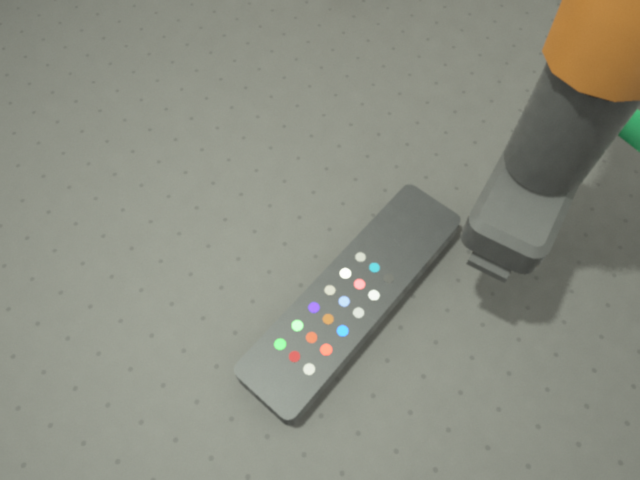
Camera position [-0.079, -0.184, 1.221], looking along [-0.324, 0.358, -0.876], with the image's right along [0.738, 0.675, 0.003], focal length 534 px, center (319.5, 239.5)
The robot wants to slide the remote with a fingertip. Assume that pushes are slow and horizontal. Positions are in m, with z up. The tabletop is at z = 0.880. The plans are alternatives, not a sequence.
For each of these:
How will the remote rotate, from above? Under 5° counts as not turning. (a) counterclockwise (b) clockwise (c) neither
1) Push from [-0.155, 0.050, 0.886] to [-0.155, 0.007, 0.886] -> c
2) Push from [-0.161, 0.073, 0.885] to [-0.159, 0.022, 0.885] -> c
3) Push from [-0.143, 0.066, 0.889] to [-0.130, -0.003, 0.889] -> b
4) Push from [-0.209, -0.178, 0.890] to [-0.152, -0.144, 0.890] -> a
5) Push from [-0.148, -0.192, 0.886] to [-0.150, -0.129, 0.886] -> c
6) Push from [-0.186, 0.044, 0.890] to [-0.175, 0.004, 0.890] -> c
